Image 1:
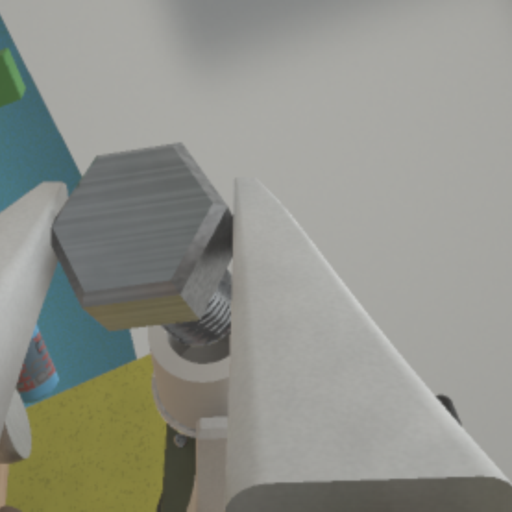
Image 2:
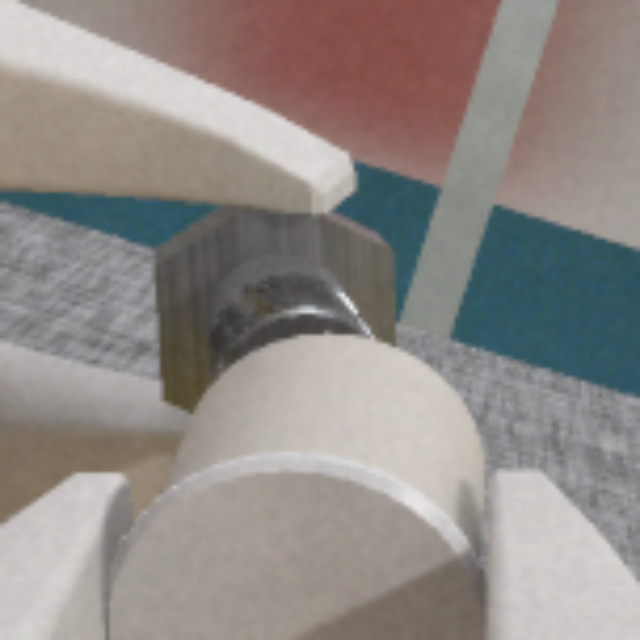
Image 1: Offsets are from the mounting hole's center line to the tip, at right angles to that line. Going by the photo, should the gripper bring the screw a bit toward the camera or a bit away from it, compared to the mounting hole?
A bit away from the camera, 5.2 mm.
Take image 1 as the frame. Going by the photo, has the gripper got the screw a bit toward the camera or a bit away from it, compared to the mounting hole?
A bit toward the camera, 5.2 mm.
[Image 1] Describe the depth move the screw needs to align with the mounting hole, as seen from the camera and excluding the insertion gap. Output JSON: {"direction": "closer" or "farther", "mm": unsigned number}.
{"direction": "farther", "mm": 5.2}
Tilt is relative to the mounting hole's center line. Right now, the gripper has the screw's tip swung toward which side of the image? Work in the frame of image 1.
Right
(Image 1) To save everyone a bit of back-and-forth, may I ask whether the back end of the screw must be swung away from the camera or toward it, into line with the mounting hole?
Away
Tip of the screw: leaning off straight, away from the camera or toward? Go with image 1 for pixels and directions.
Away
